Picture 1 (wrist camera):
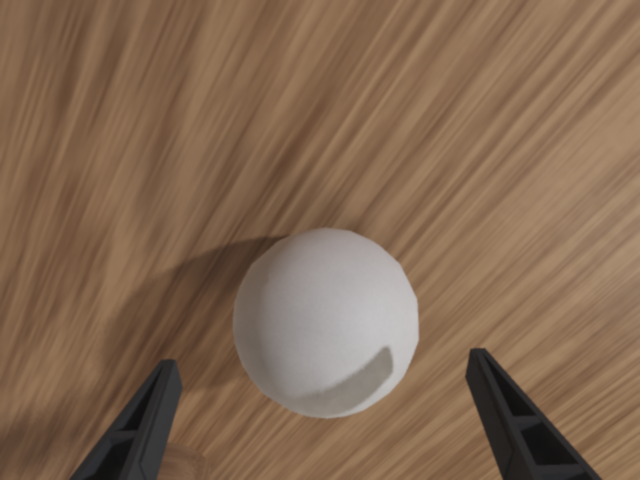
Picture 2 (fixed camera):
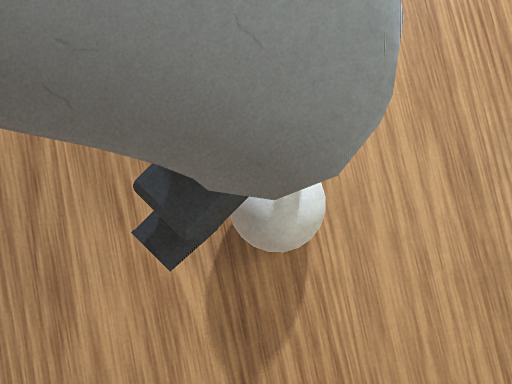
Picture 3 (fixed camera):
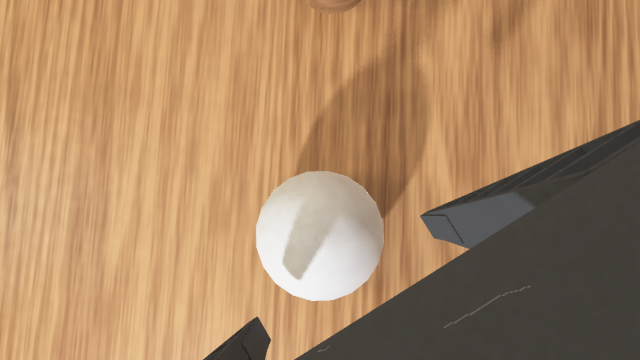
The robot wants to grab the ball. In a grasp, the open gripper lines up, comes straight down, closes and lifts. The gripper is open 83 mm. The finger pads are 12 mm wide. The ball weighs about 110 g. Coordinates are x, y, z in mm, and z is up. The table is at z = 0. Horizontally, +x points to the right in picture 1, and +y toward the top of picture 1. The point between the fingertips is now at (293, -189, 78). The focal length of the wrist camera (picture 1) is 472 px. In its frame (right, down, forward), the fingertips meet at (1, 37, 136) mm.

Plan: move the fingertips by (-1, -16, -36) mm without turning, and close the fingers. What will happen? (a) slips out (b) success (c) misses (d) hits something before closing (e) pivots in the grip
b

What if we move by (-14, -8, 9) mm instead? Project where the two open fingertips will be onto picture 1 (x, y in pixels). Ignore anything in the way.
(125, 417) and (420, 406)

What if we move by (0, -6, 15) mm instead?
(170, 431) and (478, 419)
